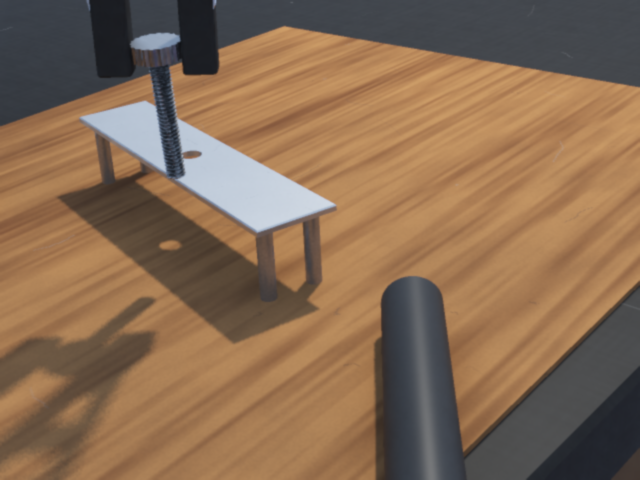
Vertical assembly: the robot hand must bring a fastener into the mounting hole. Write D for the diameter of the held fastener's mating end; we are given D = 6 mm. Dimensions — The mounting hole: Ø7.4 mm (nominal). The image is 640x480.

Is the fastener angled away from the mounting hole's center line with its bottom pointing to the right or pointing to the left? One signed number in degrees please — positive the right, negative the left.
2
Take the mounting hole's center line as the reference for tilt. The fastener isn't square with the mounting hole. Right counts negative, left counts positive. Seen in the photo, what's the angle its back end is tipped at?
2°
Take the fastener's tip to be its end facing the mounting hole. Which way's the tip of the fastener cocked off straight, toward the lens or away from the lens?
Away
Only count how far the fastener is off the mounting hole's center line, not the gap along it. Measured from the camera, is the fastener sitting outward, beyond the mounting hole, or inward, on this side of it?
Inward
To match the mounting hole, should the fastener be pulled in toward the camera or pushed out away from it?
Pushed out
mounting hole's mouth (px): [190, 154]
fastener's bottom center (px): [176, 175]
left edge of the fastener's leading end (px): [166, 176]
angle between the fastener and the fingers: 6°
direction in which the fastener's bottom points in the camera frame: [0.07, 0.87, 0.49]
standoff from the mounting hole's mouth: 6 mm
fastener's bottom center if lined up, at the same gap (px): [189, 138]
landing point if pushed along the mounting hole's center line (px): [178, 192]
